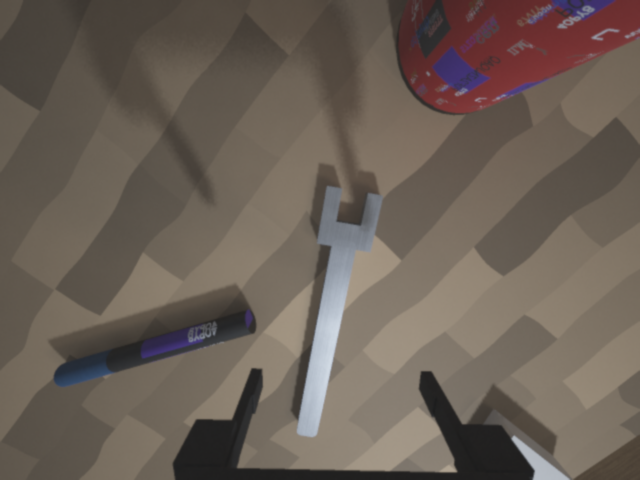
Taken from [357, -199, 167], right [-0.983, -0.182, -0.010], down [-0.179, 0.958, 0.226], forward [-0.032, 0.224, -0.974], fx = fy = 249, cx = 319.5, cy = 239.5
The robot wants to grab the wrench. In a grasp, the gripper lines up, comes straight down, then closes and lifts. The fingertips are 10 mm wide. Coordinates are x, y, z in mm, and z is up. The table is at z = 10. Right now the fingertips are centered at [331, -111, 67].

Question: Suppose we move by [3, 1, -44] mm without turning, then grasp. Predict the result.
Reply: The fingers miss it, and close on air.

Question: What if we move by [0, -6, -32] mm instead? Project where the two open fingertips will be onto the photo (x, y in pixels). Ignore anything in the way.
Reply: [275, 328] and [400, 330]

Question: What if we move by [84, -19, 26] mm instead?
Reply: [8, 349] and [224, 352]
